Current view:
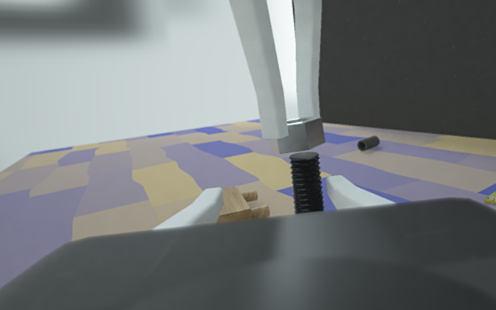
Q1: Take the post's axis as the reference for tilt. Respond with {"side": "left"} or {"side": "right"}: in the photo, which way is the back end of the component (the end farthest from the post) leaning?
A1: {"side": "left"}
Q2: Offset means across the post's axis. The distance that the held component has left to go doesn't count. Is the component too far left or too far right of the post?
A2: left
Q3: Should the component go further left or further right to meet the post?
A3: right
